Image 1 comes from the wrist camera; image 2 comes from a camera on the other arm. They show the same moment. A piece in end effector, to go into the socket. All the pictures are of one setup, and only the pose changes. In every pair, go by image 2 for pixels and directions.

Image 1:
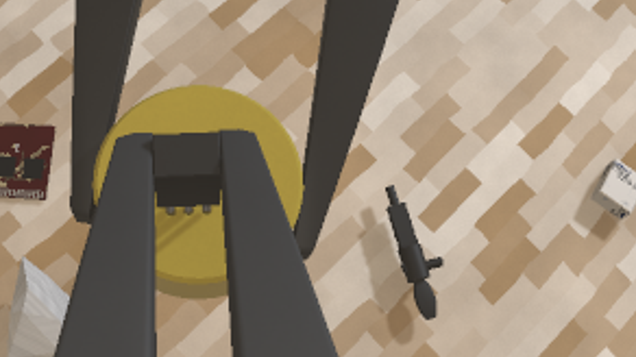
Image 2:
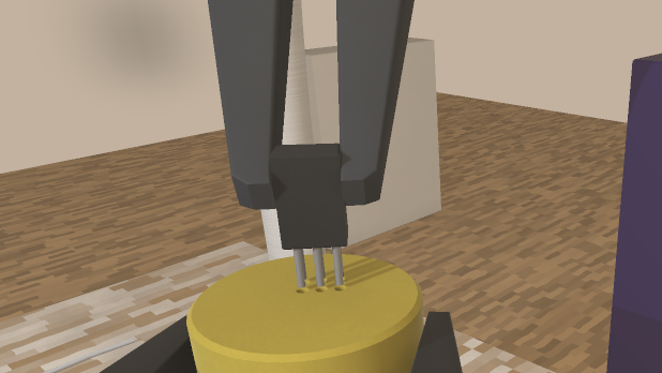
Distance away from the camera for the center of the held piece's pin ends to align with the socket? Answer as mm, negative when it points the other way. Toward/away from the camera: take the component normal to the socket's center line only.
0.0
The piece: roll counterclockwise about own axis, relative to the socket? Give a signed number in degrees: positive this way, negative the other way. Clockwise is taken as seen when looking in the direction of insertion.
0.0
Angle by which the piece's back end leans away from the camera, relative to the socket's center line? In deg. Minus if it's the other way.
0.0

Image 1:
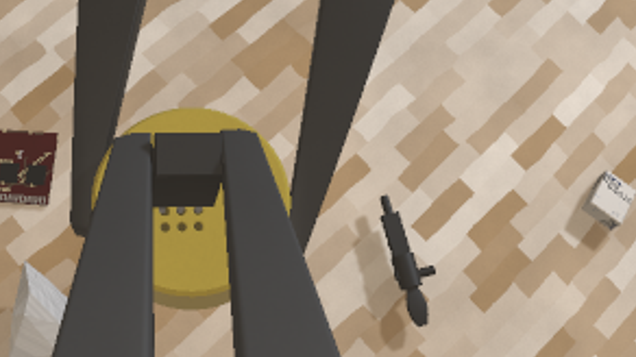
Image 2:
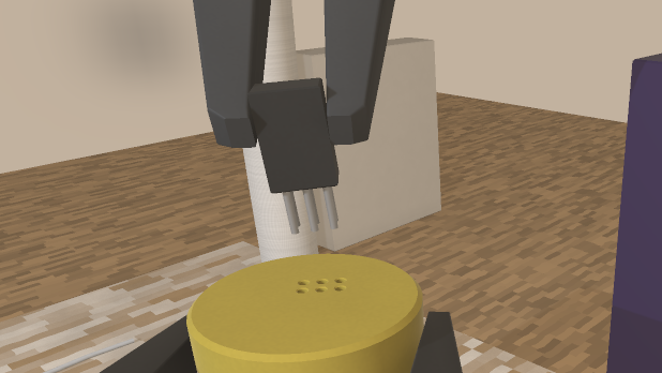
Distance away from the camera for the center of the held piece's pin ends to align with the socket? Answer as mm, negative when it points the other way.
0.0
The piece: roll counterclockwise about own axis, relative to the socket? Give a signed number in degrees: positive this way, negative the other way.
0.6
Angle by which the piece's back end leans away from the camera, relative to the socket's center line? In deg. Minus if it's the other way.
-0.2
